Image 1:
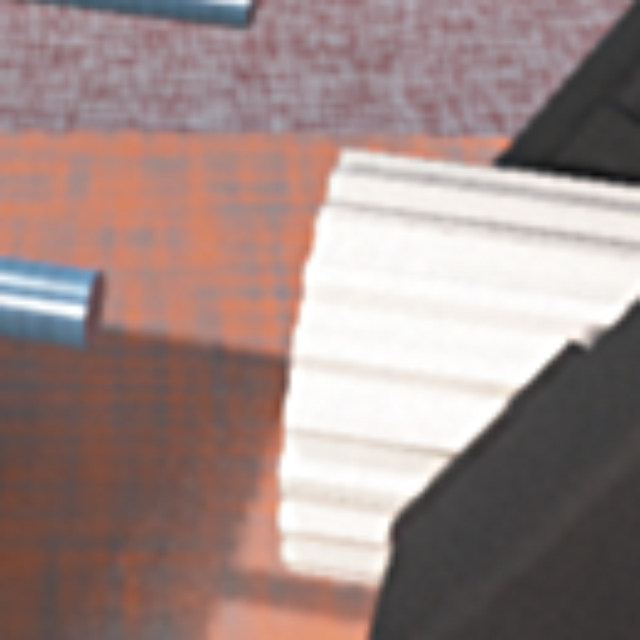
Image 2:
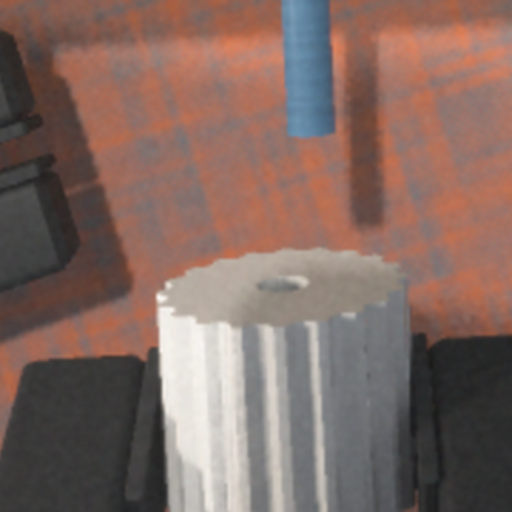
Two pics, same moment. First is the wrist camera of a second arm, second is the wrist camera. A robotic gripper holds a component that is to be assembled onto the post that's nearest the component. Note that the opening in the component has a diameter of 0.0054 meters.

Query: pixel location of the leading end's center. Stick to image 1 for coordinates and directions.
(321, 359)
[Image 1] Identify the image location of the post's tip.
(94, 310)
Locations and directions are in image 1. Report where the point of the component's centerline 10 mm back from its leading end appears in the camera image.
(486, 382)
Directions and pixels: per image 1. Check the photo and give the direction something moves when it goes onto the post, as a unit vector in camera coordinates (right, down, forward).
[-0.97, -0.16, 0.16]
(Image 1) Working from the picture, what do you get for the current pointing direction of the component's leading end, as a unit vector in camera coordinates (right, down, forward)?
[-0.97, -0.14, 0.17]
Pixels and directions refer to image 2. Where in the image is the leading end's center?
(283, 283)
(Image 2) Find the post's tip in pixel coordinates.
(311, 132)
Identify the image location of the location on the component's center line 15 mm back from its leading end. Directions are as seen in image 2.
(290, 429)
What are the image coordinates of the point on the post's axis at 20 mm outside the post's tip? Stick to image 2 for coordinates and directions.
(320, 322)
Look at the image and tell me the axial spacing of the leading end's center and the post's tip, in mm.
15
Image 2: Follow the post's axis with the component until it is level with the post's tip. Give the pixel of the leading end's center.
(276, 137)
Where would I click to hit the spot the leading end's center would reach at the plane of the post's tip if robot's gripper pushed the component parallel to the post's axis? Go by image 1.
(78, 320)
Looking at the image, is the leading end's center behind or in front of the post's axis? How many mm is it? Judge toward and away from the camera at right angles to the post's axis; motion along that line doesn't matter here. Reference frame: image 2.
1 mm in front
